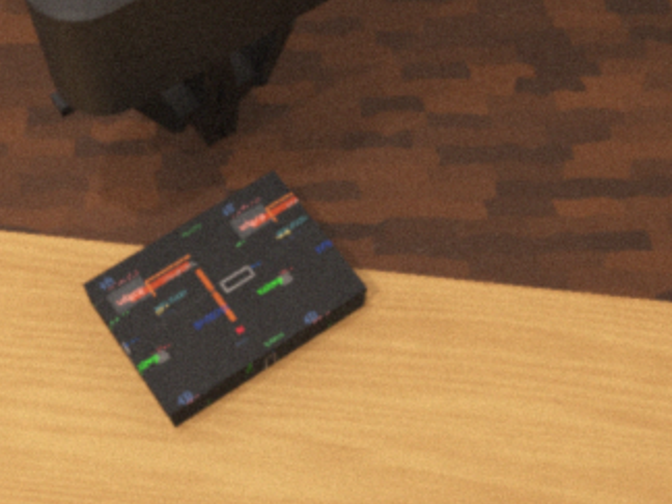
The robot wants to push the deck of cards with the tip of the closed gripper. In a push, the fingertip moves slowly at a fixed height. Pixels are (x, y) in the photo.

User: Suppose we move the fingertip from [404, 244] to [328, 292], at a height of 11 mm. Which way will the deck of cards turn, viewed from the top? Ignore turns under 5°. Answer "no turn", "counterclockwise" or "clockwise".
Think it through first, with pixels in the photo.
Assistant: In the photo, it goes mostly left.
The center of mass is at [225, 295].
The push's line passes below the center of mass.
Pushing left, below the center of mass, turns it clockwise.
Answer: clockwise
